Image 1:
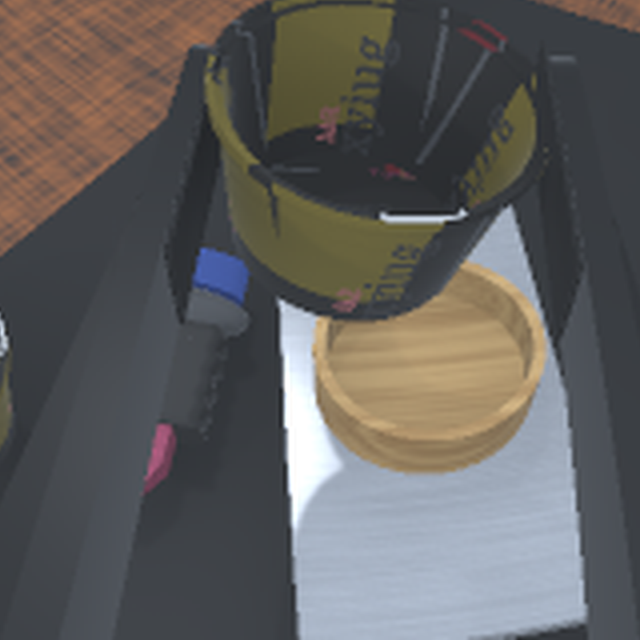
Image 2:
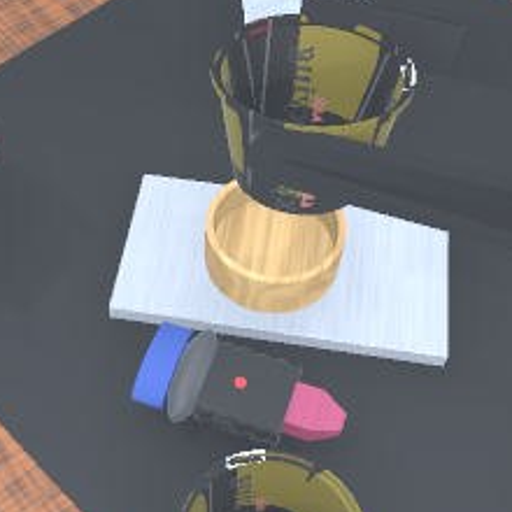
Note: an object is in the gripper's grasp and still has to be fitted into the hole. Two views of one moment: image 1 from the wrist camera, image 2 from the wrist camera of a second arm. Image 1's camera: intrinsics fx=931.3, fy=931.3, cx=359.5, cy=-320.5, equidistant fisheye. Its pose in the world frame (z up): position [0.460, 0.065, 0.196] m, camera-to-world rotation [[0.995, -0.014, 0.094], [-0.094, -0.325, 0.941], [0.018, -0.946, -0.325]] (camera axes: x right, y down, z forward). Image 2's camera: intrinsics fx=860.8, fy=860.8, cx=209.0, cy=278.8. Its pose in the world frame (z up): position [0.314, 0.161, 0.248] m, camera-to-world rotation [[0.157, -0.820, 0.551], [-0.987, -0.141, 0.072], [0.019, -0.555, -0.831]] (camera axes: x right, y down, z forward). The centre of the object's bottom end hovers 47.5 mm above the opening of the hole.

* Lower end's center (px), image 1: [346, 231]
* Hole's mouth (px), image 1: [430, 342]
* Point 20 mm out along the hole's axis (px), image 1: [437, 290]
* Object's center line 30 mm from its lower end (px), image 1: [382, 98]
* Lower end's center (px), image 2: [300, 169]
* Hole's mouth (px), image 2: [276, 224]
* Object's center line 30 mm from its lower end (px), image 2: [311, 73]
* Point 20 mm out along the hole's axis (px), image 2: [281, 184]
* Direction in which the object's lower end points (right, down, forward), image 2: [-0.02, 0.68, 0.73]
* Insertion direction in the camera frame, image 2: [-0.02, 0.56, 0.83]
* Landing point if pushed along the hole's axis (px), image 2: [284, 269]
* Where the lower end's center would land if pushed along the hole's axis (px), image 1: [344, 368]

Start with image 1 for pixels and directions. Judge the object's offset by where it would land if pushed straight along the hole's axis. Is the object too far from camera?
No

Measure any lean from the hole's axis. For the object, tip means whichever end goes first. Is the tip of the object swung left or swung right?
It's swung left.

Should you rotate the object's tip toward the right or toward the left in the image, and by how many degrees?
Toward the right, 9°

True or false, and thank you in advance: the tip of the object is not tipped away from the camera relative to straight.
True

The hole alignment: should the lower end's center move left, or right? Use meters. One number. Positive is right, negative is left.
0.016

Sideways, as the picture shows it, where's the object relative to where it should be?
Too far left
